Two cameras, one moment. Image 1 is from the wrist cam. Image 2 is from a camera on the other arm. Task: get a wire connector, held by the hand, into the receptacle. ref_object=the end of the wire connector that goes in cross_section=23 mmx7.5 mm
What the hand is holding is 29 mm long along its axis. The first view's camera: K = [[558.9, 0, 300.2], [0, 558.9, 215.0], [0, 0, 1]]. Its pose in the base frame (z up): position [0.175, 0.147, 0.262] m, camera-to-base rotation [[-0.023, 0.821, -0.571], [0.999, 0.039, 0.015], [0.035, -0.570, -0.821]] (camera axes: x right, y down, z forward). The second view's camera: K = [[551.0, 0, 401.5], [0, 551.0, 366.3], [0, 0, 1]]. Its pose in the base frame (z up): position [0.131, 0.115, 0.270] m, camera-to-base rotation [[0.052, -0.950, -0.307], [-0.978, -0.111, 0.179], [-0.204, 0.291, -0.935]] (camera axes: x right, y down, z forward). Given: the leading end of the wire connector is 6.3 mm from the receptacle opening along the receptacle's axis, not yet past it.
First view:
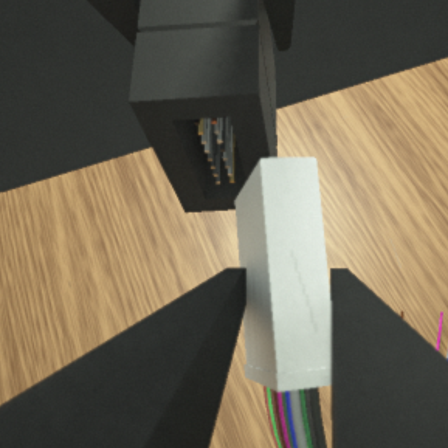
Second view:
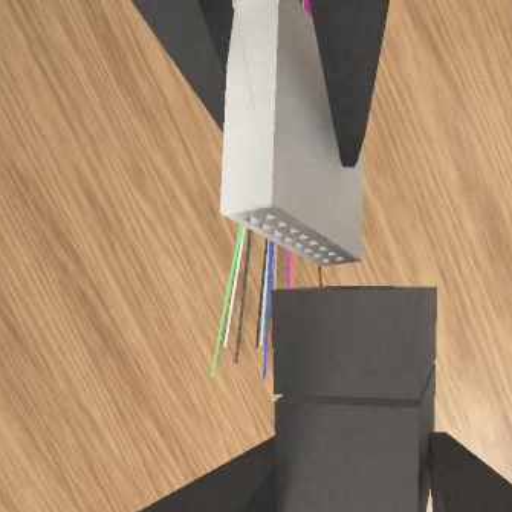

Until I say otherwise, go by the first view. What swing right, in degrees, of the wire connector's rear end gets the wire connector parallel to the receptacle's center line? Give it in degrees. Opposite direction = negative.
-4
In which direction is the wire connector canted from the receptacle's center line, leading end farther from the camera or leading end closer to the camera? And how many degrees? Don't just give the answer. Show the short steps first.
If it were straight, the wire connector would be seen about 60° from end-on
It's seen about 75° from end-on
Its rear end leans 75 - 60 = 15° farther from the camera, so its leading end points closer to the camera
So: Closer, 15°
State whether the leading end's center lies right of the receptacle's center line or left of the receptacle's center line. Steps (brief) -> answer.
Leading end at (270, 180), receptacle at (216, 163)
Gap along the axis ≈ 6.3 mm
Pushed straight in, it lands at (269, 144)
Its miss has a component of 53.7 px right
Scale that way ≈ 6.38 px/mm
Offset = 53.7 / 6.38 = 8.4 mm
So: Right
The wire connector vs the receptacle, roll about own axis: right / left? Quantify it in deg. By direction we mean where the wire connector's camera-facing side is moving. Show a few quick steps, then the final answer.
Across its leading end, its midline runs from (245, 180) to (295, 179)
Matched to the receptacle, that would run from (245, 182) to (295, 177)
So it's rolled about 16° right
So: Right, 16°
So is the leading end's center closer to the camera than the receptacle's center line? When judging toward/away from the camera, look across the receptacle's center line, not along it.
Yes
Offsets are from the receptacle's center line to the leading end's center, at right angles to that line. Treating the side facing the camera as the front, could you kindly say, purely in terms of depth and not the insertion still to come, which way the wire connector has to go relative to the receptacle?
Toward the back
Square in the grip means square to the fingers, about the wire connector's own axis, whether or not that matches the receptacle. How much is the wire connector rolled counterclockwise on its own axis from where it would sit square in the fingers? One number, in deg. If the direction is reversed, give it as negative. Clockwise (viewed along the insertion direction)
-17
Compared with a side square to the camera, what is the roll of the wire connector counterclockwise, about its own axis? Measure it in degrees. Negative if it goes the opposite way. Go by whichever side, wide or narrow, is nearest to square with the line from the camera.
-13
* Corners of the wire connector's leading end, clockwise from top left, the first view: (260, 157), (316, 156), (278, 197), (234, 198)
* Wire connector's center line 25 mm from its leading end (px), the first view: (284, 352)
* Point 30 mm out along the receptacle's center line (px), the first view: (210, 349)
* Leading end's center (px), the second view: (299, 241)
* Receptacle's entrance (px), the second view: (370, 287)
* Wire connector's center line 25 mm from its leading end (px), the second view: (304, 72)
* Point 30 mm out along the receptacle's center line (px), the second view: (370, 65)
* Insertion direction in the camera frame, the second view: [-0.01, 0.99, 0.16]
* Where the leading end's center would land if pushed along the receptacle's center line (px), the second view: (300, 287)
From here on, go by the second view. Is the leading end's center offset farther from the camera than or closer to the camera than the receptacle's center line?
Closer
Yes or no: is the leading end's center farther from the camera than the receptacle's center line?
No
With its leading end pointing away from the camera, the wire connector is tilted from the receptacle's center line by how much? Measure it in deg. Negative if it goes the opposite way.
-16
